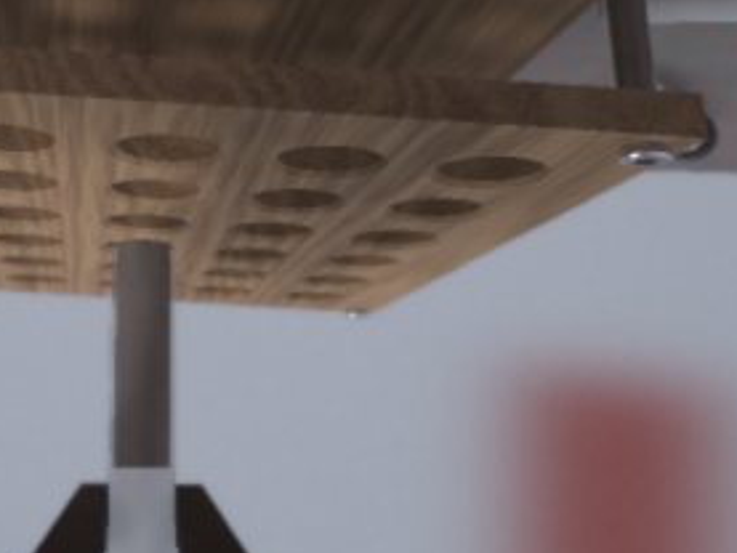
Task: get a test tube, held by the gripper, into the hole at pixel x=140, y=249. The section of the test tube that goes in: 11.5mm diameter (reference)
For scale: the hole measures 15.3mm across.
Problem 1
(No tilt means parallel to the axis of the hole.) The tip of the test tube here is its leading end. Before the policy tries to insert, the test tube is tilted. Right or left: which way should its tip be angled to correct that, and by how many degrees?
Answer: Right, 2 degrees
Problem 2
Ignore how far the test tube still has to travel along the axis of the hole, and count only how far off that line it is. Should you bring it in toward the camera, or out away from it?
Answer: Out away from it
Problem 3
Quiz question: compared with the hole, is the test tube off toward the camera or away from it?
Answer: Toward it
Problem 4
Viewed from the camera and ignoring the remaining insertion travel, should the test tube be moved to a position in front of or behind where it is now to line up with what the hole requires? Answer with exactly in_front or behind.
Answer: behind
